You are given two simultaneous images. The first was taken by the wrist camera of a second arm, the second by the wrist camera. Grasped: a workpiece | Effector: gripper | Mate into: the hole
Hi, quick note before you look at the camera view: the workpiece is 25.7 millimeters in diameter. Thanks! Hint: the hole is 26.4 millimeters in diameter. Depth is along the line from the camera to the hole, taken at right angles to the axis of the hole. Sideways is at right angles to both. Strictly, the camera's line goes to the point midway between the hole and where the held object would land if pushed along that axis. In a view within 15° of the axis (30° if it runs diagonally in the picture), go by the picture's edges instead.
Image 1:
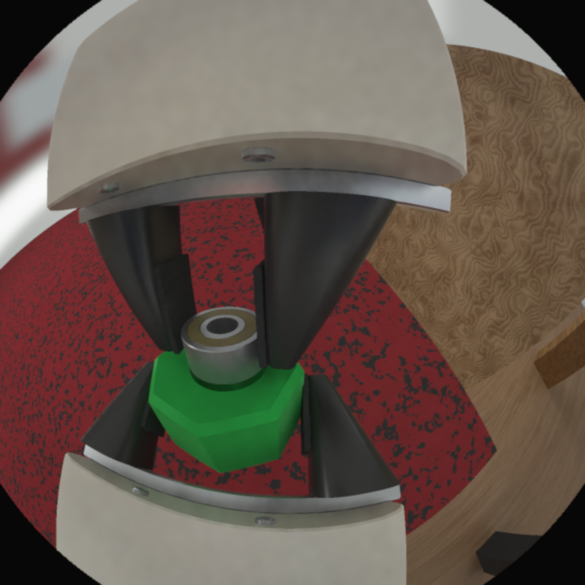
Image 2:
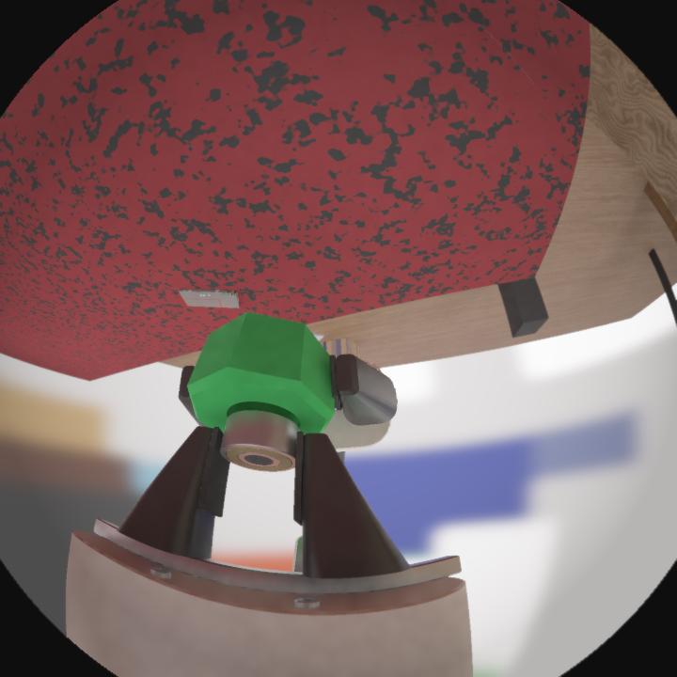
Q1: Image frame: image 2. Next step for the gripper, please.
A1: It's lined up and straight, so slide it straight in.
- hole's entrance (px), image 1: x=228, y=362
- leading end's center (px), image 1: x=227, y=356
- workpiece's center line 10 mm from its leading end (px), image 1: x=223, y=329
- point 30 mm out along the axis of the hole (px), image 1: x=215, y=274
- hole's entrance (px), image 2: x=263, y=421
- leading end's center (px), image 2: x=262, y=429
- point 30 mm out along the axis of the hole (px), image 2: x=253, y=506
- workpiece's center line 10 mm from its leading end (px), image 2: x=259, y=455
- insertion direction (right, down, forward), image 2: [-0.04, -0.68, 0.74]
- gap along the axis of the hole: 3 mm
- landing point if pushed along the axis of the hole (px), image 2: x=263, y=422
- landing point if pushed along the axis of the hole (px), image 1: x=228, y=362
